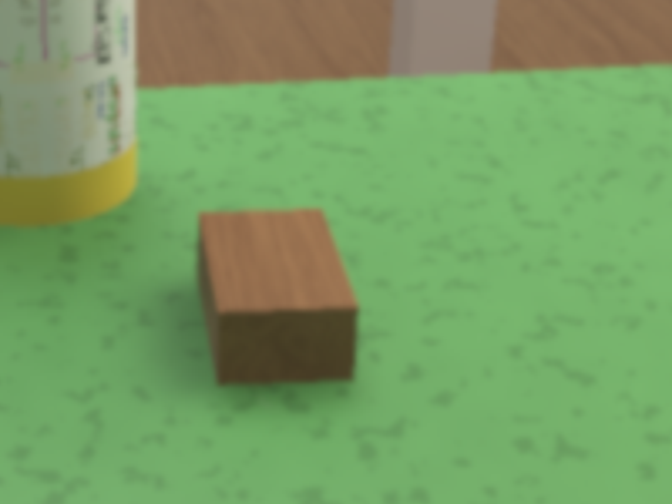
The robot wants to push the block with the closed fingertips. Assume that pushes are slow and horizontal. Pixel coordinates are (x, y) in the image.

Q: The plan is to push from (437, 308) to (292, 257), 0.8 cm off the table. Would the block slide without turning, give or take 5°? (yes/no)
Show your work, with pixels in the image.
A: In the image, it goes mostly left.
The center of mass is at (272, 292). Projected to the push's height, it's at (272, 298).
The push's line passes above the center of mass.
Pushing left, above the center of mass, turns it counterclockwise.
Answer: no
